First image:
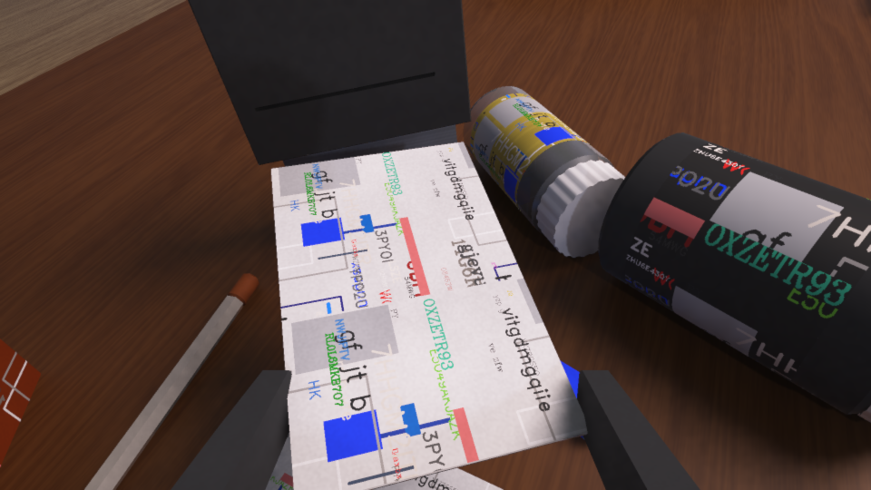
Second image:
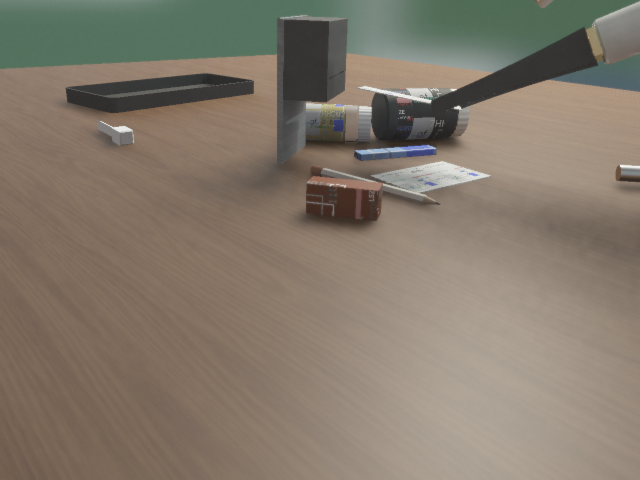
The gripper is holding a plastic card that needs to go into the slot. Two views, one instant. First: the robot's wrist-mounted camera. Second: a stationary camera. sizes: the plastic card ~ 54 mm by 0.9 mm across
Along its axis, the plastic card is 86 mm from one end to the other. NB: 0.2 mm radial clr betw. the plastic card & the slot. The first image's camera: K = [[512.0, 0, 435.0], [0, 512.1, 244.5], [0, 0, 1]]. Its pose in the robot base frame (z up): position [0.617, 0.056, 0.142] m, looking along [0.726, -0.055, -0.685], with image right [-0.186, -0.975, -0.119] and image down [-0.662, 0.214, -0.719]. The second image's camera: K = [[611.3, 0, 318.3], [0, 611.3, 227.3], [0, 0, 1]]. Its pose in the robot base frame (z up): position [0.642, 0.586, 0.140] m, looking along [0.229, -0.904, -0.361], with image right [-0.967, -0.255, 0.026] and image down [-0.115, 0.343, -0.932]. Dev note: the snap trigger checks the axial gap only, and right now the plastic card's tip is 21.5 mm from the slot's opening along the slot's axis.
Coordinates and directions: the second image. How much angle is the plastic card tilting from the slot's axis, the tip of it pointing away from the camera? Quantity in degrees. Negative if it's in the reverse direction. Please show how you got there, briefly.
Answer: If it were straight, the plastic card would be seen about 79° from end-on
It's seen about 83° from end-on
Its rear end leans 83 - 79 = 4° farther from the camera, so its tip points closer to the camera
So: -4
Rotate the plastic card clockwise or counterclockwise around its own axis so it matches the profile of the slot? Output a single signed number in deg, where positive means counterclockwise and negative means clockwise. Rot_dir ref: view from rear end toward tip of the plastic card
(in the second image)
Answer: 7
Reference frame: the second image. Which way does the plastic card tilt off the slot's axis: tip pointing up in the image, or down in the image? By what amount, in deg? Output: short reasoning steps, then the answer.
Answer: Tip at [361, 87]
50 mm back along its center line: [418, 99]
If it were straight, that would be at [419, 91]
The difference has a component of 8.6 px down in the image
At about 1.21 px/mm, that's 8.6 / 1.21 = 7.1 mm
Its rear end leans asin(7.1 / 50) = 8° that way, so its tip points up in the image
So: 8° up
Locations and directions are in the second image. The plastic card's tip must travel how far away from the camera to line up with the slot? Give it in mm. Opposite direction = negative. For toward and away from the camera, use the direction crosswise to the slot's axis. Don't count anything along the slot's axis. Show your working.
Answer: The second image: tip at [361, 87], slot at [336, 74]
The first image: tip at [370, 155], slot at [345, 91]
Let g be the gap along the axis, d the offset away from the second image's camera, and s the offset downward in the second image
s ≈ 9.2 mm
In the second image it looks 22.0 mm out along the axis: 0.97 g + 0.22 d = 22.0
In the first image it looks 4.4 mm across the axis (right is positive): 1.0 d - 0.02 s = 4.4
Solving: g = 21.6 mm, d = 4.6 mm
So: -4.6
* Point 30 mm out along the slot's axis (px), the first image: [352, 144]
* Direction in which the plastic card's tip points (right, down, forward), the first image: [-0.24, -0.75, 0.61]
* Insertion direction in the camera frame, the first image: [-0.19, -0.66, 0.73]
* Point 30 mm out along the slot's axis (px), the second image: [371, 76]
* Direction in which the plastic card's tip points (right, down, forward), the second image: [-0.96, -0.24, 0.13]
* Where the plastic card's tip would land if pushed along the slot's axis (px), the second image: [337, 85]
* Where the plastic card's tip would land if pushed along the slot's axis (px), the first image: [363, 118]
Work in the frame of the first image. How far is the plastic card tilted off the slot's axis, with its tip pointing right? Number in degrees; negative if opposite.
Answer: -3
